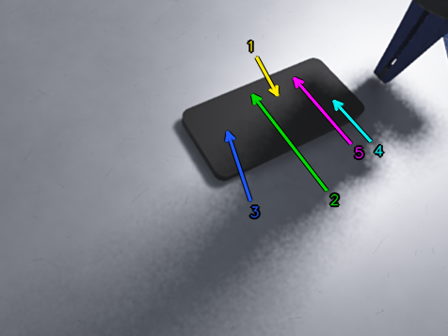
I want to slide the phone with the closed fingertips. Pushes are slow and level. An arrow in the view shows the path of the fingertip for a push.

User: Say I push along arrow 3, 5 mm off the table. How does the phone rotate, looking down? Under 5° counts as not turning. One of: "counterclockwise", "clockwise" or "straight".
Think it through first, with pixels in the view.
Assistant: The push goes from [250, 200] to [227, 132].
In the view, it goes mostly up.
The center of mass is at [272, 114].
The push's line passes left of the center of mass.
Pushing up, left of the center of mass, turns it clockwise.
Answer: clockwise
